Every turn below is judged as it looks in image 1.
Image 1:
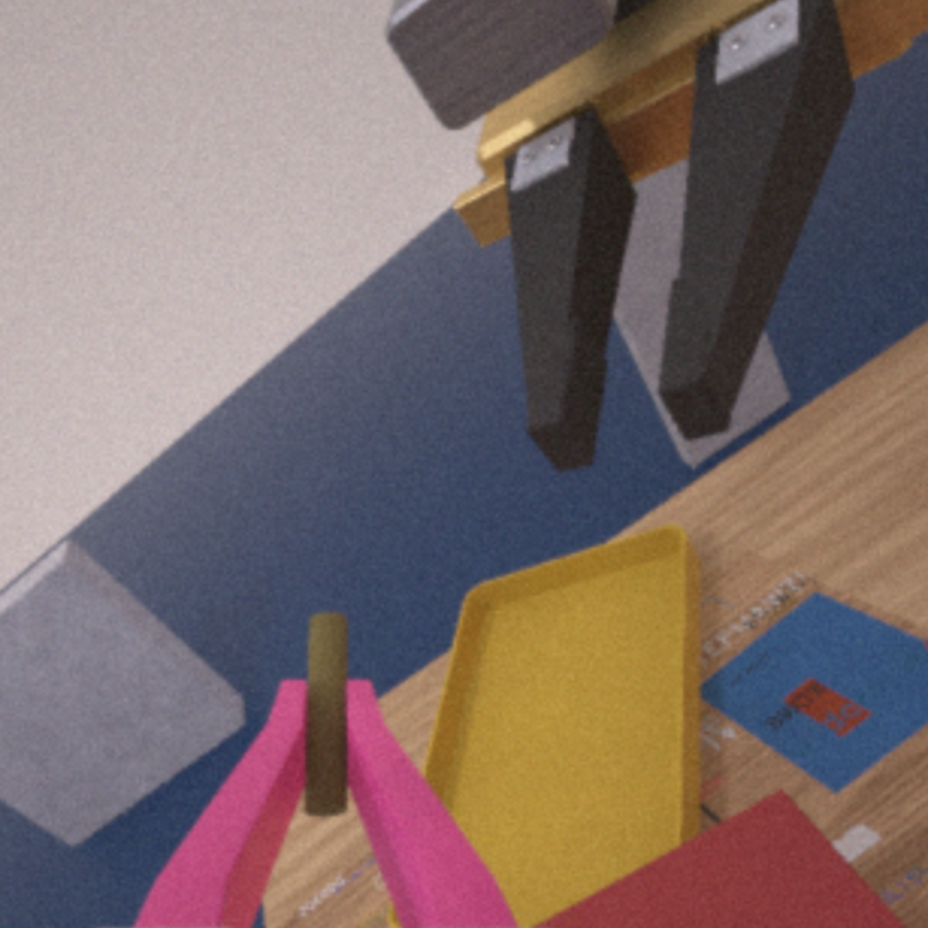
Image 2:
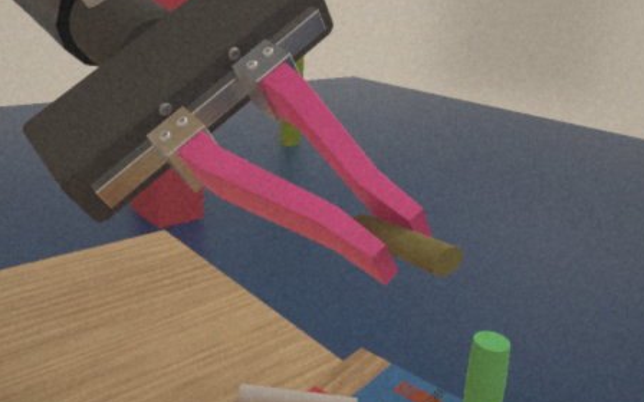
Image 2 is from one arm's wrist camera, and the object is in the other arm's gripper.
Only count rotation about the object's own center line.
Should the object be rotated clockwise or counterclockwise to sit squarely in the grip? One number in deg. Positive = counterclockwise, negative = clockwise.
-8
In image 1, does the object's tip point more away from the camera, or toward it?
Away
